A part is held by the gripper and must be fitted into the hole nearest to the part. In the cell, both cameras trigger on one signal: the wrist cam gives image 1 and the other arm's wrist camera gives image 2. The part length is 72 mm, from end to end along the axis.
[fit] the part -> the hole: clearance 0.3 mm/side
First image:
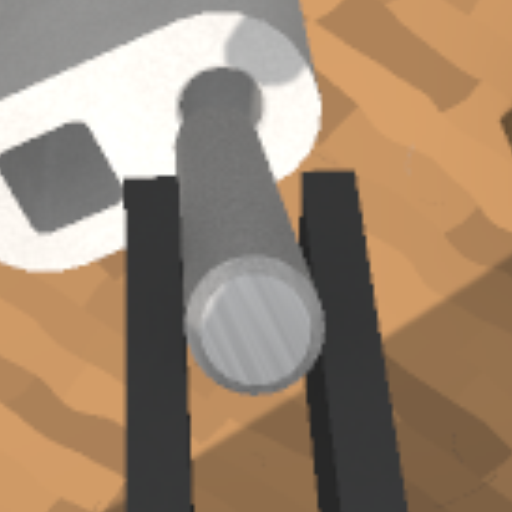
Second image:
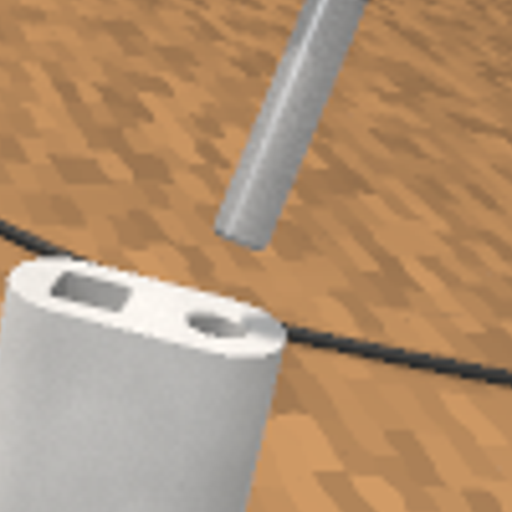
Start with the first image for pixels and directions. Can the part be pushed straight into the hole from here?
No. Swing the part's back end 19° farther from the camera, pivoting on its tip. Move the part 0.10 cm right and 0.25 cm farther from the camera. Then guide it straight in.
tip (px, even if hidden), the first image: (217, 147)
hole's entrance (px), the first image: (222, 107)
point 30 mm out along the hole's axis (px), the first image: (234, 244)
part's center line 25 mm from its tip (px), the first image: (226, 191)
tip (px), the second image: (237, 243)
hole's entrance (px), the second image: (217, 324)
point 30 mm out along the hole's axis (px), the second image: (254, 157)
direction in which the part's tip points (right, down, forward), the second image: [-0.38, 0.93, 0.03]
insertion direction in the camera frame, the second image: [-0.20, 0.93, 0.31]
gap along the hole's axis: 1.40 cm
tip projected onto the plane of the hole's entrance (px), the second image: (220, 318)
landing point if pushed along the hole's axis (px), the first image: (212, 89)
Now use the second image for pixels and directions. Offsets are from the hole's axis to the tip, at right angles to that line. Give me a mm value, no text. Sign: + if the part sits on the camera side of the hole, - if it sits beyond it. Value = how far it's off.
-2.7
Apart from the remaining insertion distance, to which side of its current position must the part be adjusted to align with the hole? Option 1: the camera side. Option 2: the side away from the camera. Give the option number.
1
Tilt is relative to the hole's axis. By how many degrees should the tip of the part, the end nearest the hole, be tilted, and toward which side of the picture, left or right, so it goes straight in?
10° to the right
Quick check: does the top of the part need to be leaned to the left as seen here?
Yes.
